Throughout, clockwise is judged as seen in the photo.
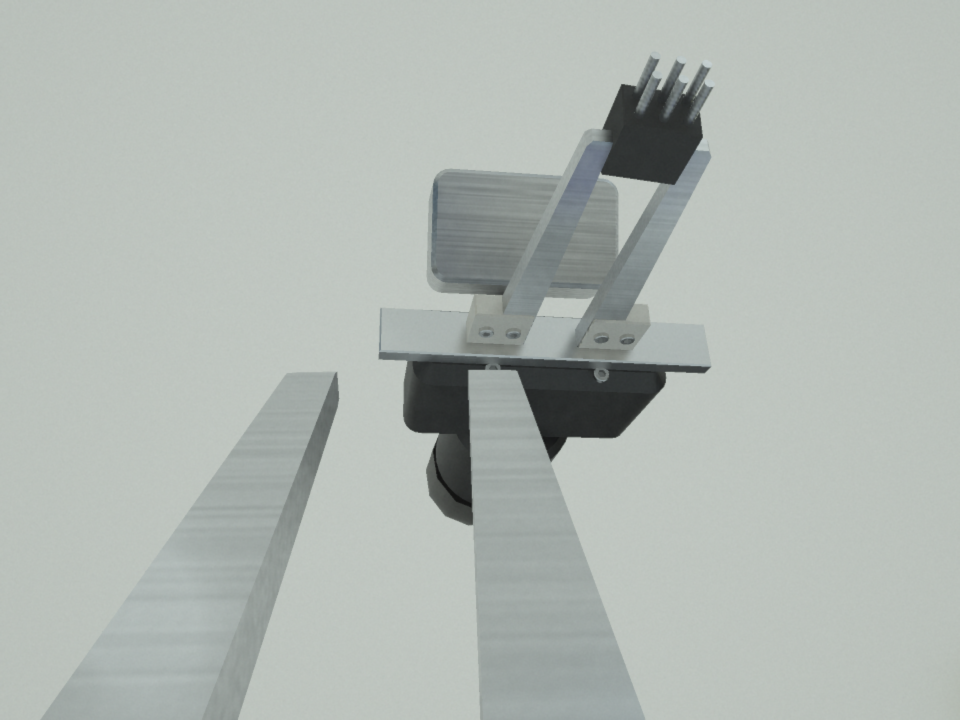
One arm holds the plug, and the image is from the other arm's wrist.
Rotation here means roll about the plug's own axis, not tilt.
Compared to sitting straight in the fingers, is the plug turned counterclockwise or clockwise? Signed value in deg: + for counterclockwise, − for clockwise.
-4
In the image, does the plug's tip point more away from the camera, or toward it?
toward
